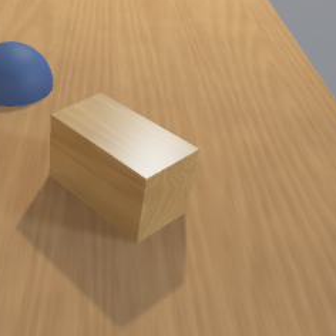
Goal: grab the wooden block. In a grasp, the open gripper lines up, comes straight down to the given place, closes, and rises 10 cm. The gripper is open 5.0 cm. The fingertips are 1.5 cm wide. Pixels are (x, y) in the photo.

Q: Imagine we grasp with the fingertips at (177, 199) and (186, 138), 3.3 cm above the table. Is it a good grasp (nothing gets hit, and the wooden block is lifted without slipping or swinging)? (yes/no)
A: no
